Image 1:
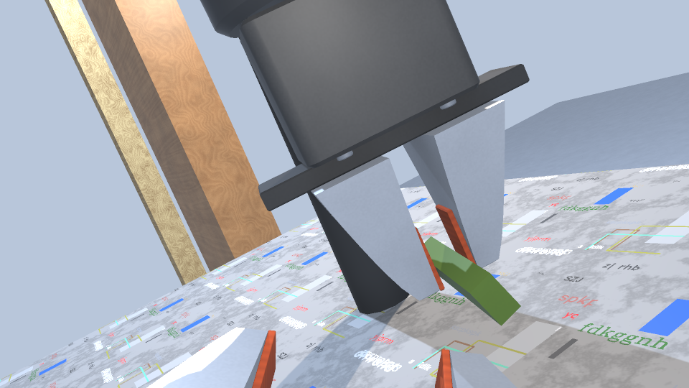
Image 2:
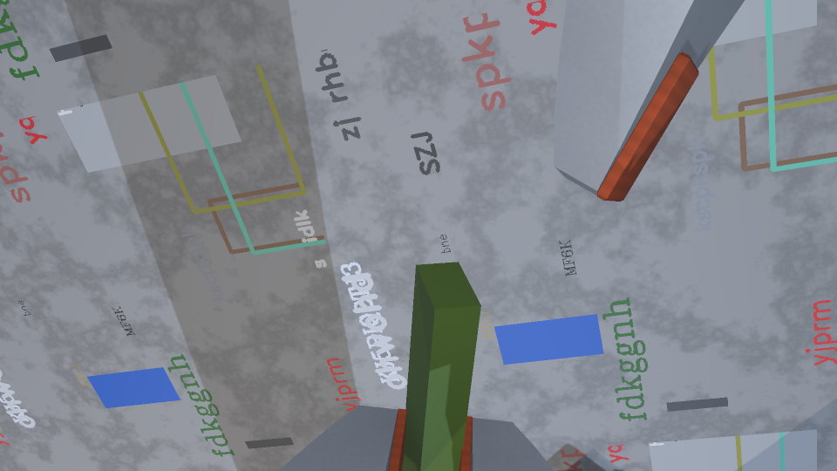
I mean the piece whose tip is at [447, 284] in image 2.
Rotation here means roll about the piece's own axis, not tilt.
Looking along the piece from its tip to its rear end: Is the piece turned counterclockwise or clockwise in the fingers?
counterclockwise
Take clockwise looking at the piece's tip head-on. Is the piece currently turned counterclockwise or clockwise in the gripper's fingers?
counterclockwise
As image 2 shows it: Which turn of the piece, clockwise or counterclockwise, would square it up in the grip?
clockwise
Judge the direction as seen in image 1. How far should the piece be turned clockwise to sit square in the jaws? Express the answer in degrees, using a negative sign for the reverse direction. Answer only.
18
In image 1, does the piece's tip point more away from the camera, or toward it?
toward
